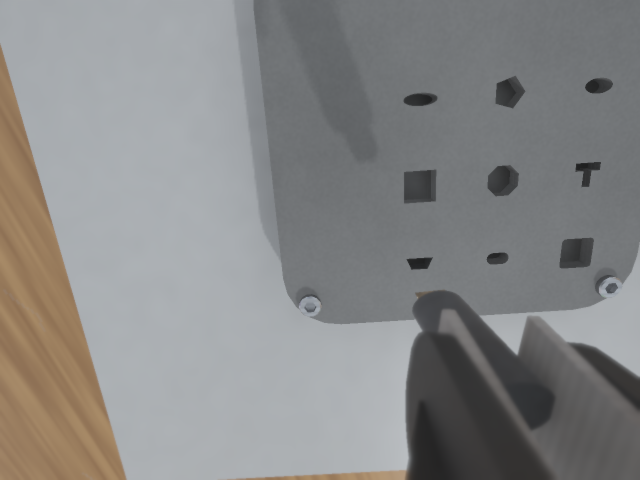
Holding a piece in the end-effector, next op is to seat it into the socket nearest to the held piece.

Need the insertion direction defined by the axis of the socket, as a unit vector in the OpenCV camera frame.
[0.00, -0.29, 0.96]
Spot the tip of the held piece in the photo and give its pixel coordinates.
(429, 296)
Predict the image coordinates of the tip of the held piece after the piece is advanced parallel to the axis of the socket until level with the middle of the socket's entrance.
(409, 264)
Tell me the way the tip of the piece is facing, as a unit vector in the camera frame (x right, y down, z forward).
[-0.02, -0.25, 0.97]
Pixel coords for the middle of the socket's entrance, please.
(419, 263)
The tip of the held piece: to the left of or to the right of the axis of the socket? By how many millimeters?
2.1 mm left
